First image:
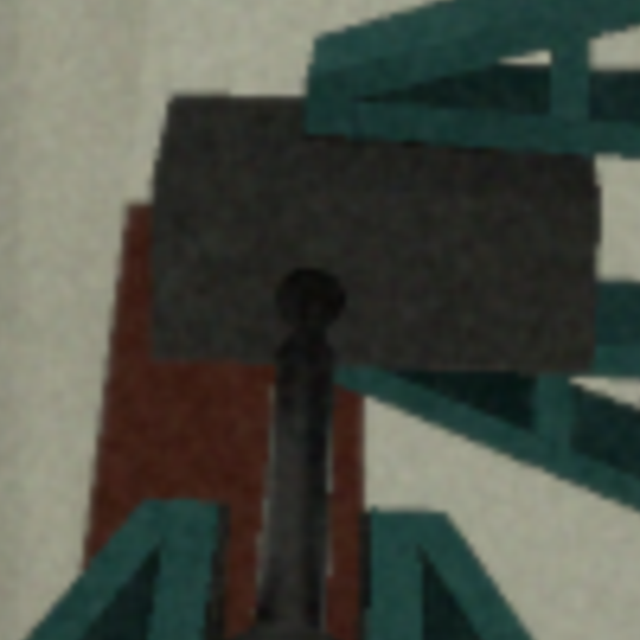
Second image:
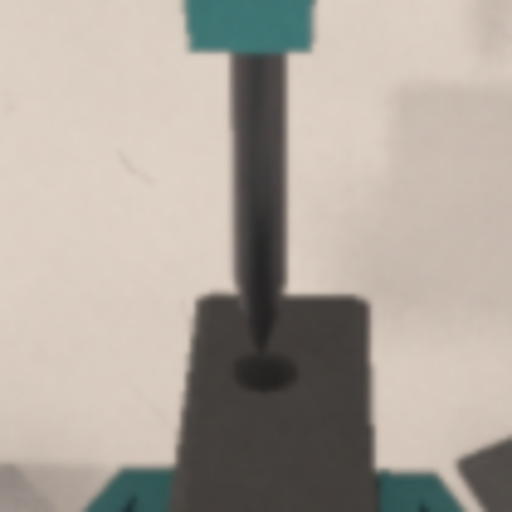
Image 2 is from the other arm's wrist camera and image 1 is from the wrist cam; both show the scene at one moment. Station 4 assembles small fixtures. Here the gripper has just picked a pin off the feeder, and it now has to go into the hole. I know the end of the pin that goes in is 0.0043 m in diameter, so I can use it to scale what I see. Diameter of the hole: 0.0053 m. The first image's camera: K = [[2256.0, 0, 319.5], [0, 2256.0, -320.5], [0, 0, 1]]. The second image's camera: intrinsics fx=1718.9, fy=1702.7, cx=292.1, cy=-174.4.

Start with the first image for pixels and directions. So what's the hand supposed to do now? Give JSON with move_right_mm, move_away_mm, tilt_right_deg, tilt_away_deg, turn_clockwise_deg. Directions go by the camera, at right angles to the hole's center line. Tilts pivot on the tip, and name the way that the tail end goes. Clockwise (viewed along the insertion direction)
{"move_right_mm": 0.0, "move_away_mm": -0.3, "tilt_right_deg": 0, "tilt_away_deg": 0, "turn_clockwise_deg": 0}
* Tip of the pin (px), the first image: (308, 315)
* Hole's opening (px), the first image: (309, 299)
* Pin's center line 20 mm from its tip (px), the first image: (299, 472)
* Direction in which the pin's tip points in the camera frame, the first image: [0.03, -0.24, 0.97]
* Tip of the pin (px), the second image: (261, 350)
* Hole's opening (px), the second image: (264, 371)
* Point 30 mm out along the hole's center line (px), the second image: (264, 18)
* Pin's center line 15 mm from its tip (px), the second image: (259, 178)
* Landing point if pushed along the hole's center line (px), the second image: (261, 371)
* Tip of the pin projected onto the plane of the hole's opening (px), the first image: (309, 302)

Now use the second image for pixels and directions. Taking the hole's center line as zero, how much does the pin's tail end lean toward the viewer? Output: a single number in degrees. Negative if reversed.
0
